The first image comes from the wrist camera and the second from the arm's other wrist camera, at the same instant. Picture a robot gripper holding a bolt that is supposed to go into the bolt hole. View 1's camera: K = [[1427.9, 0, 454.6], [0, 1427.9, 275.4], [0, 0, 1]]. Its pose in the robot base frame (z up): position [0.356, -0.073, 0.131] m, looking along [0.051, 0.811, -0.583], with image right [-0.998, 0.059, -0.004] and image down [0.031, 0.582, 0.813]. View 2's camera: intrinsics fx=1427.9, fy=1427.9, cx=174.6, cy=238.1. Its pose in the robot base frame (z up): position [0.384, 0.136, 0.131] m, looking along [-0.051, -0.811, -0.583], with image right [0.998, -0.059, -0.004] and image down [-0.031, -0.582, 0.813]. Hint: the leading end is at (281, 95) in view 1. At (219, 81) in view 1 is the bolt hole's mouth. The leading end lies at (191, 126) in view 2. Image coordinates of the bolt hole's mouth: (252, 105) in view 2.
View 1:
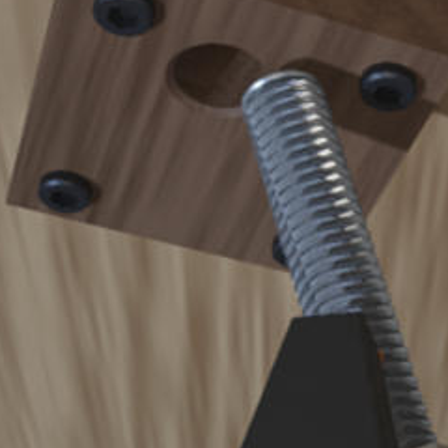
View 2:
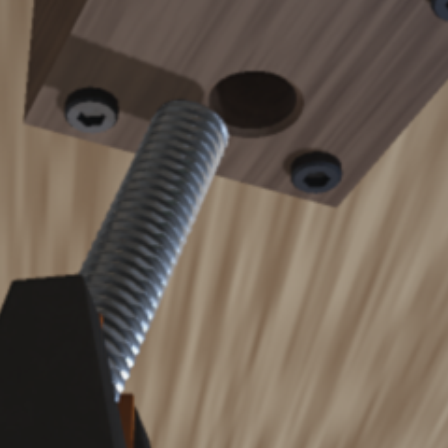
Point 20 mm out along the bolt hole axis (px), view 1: (196, 248)
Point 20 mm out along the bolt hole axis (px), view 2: (258, 268)
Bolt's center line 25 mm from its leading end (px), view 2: (108, 312)
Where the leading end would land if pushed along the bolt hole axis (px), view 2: (191, 109)
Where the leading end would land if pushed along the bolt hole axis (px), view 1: (283, 77)
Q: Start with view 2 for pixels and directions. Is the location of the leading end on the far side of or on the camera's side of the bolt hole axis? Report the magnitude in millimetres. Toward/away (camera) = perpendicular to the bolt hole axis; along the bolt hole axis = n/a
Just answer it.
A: 0 mm
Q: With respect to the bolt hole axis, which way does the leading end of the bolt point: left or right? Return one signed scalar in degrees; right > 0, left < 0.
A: +17
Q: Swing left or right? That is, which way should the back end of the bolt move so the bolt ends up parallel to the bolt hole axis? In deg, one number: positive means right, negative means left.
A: +17
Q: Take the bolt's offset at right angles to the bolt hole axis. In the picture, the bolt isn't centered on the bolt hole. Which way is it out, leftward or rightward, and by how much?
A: Leftward, 6 mm
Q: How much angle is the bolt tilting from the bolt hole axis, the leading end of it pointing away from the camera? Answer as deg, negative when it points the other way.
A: +7
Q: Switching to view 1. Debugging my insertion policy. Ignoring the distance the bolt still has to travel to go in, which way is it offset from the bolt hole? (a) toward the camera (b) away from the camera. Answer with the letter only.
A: a
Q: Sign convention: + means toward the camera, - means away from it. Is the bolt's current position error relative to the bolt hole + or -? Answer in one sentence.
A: The error is +.
